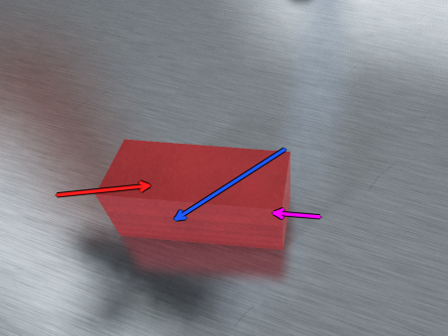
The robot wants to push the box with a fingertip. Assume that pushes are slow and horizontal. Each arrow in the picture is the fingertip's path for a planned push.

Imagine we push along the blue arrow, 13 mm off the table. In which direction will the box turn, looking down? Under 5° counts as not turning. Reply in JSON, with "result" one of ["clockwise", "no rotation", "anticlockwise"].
{"result": "clockwise"}
